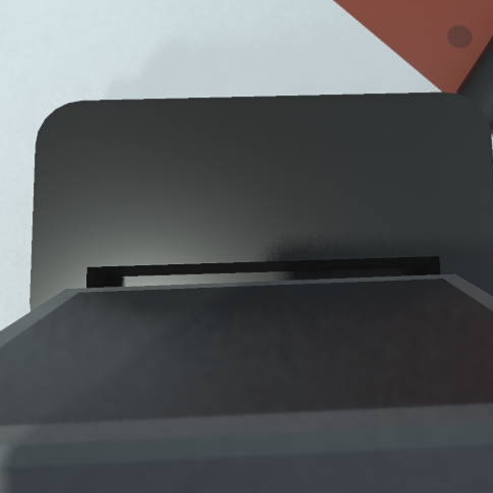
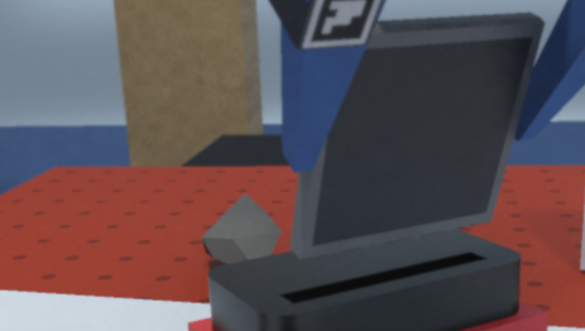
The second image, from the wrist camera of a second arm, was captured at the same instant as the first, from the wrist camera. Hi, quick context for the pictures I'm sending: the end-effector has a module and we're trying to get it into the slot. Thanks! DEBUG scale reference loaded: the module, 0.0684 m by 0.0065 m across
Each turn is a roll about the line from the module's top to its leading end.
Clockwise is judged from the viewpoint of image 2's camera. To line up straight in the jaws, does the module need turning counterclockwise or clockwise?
clockwise
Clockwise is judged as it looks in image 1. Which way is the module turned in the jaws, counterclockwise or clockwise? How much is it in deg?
1.6° counterclockwise
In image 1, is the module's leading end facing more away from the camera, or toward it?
away
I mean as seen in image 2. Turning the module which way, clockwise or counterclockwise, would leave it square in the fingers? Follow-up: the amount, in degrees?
1.6° clockwise
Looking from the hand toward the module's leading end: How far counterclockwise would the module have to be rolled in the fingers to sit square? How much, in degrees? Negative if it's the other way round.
-1.6
